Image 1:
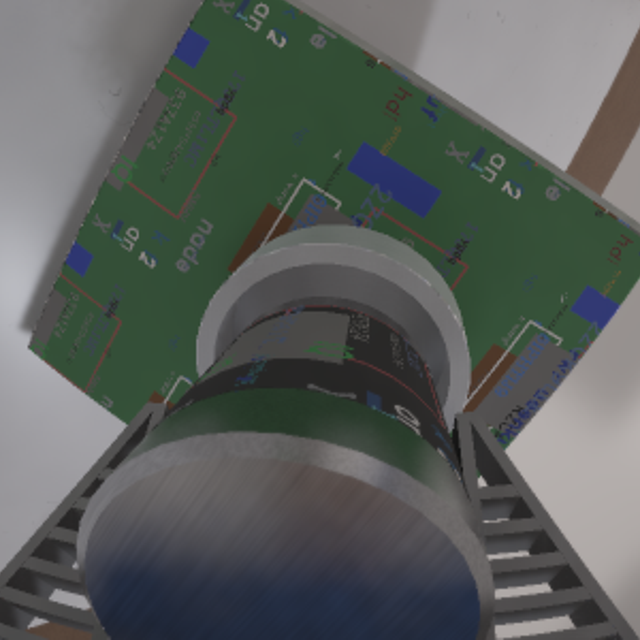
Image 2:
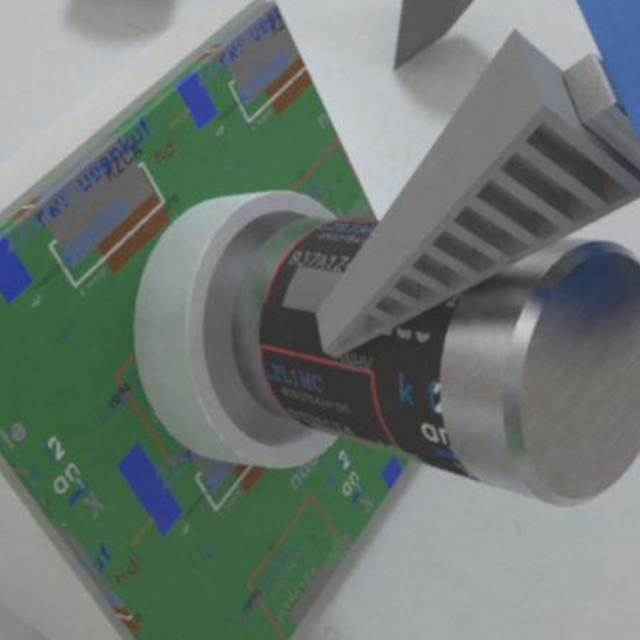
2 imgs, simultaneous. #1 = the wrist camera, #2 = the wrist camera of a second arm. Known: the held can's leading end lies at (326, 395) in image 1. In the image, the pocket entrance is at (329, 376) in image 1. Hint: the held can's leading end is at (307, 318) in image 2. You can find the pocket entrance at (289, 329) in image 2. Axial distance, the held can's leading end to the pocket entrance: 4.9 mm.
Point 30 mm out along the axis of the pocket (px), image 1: (309, 444)
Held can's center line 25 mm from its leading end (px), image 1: (316, 439)
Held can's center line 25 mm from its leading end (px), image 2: (382, 333)
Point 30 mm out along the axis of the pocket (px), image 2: (388, 330)
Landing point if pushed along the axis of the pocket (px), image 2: (291, 318)
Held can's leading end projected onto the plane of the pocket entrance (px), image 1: (329, 386)
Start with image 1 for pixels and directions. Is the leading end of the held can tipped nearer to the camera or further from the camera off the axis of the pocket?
Further
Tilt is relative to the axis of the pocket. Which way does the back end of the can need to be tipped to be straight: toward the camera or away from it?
The back end needs to be tipped away from the camera.
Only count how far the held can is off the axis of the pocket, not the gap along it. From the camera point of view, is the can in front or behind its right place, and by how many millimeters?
Behind, 2.7 mm
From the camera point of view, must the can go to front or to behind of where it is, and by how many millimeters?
To front, 2.7 mm
